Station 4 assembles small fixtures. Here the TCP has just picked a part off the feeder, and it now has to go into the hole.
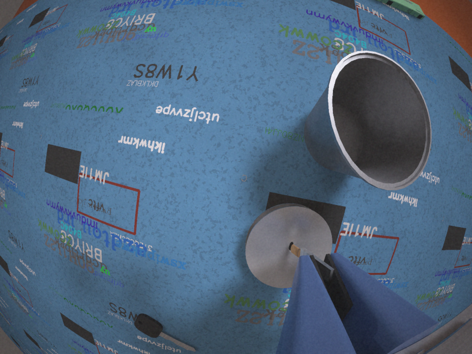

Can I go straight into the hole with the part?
Not yet. Tilt the part's rear end 20 deg left and 3 deg toward the top of the picture, pivoting on its tip. Roll it 6 deg clockwise, as seen from its rear end. Then guide it straight in.
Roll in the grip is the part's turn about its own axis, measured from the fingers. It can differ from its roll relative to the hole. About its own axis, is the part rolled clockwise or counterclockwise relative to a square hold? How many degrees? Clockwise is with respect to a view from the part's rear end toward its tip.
Unclear from this view: somewhere between 25 deg clockwise and 3 deg counterclockwise. A closer look or another angle would help.
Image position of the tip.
(292, 248)
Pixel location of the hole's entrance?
(291, 246)
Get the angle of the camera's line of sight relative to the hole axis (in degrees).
26
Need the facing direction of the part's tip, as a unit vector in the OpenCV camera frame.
[-0.30, -0.09, 0.95]
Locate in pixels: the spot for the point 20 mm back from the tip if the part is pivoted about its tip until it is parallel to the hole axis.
(302, 264)
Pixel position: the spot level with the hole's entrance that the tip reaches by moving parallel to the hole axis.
(291, 246)
